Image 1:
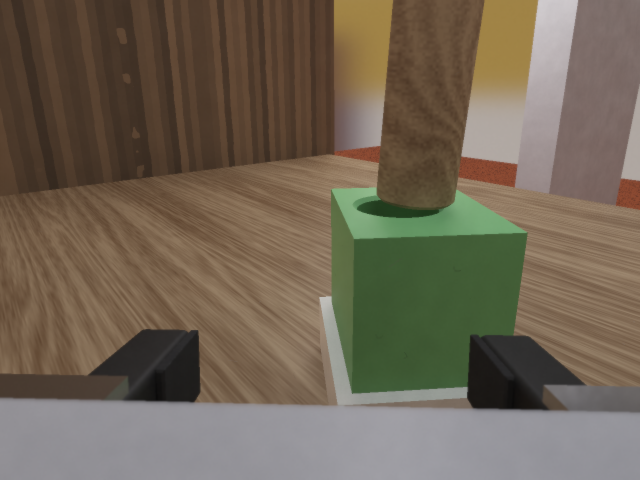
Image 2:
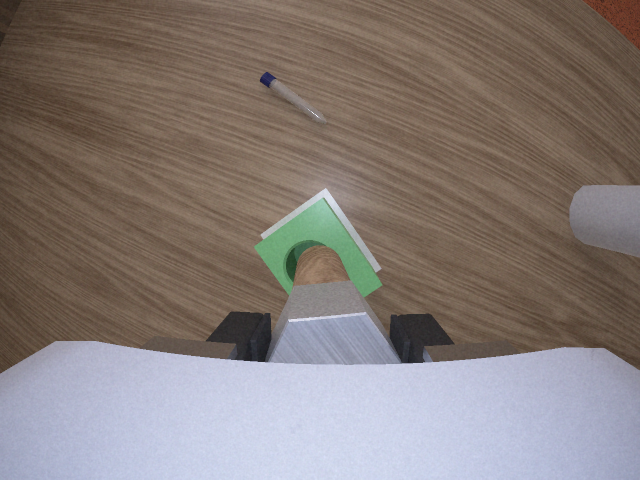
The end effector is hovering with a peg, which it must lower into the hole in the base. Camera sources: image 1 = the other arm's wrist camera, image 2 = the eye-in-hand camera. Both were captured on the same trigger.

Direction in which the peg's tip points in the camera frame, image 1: [-0.04, 0.94, 0.34]
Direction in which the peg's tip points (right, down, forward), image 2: [-0.03, -0.13, 0.99]

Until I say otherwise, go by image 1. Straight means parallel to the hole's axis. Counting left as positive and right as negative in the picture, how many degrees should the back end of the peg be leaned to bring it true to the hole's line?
3.3°

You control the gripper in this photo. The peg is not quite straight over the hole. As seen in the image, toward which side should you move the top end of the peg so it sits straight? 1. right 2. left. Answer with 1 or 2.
2
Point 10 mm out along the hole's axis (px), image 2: (308, 269)
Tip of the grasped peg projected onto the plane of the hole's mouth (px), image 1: (414, 207)

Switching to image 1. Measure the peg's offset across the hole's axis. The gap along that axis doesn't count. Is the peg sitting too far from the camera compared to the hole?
No

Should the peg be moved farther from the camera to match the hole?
Yes
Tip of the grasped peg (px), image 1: (414, 199)
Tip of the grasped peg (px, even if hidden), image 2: (319, 267)
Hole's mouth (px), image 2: (309, 266)
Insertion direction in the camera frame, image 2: [0.04, -0.13, 0.99]
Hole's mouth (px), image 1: (397, 205)
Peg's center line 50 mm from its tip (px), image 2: (322, 288)

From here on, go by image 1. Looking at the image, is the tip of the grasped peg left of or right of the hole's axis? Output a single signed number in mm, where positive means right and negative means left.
6
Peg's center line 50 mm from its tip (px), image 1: (430, 61)
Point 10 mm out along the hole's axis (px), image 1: (398, 180)
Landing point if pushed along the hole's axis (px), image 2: (319, 266)
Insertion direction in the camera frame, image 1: [0.01, 0.95, 0.31]
